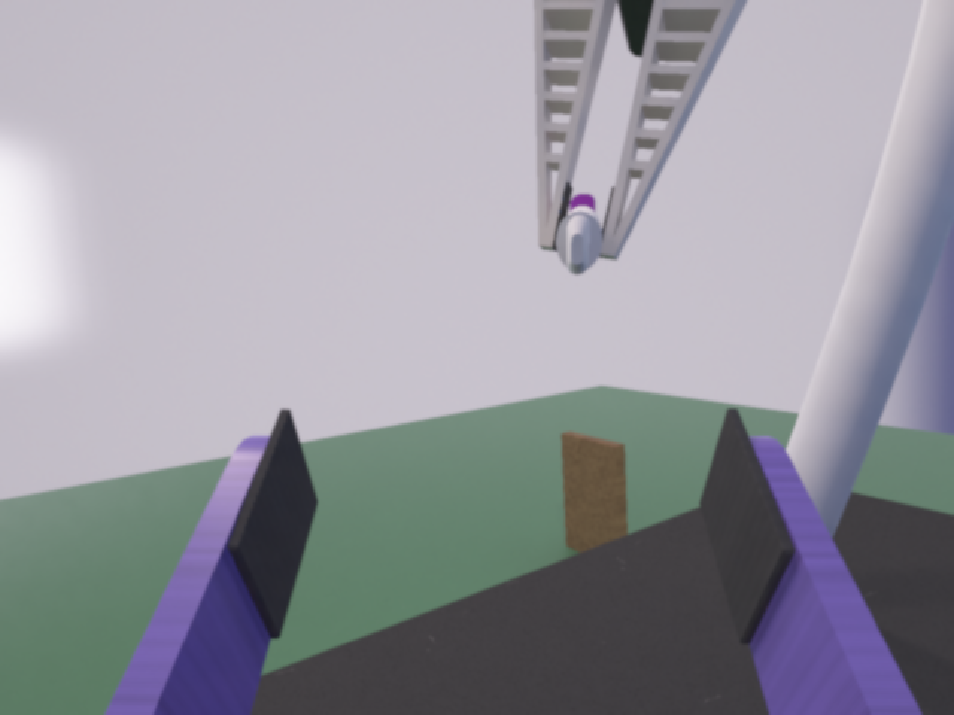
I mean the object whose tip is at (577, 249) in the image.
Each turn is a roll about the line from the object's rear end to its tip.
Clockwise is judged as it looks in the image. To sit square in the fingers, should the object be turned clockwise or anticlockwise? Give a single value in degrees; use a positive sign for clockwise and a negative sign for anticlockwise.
7.1
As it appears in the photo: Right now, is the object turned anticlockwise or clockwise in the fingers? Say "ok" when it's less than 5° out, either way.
anticlockwise
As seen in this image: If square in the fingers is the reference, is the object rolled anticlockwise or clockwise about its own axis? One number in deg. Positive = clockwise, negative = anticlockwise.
-7.1
